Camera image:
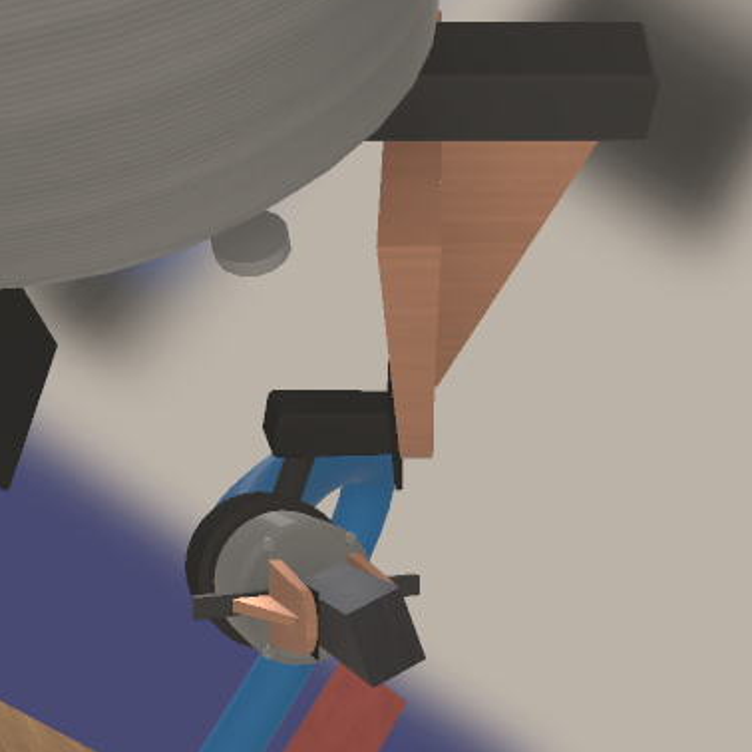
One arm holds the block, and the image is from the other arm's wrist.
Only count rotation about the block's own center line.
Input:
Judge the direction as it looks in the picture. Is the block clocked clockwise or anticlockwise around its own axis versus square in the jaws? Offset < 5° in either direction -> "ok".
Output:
Anticlockwise

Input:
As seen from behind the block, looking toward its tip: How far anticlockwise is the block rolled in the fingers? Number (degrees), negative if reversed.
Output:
-20
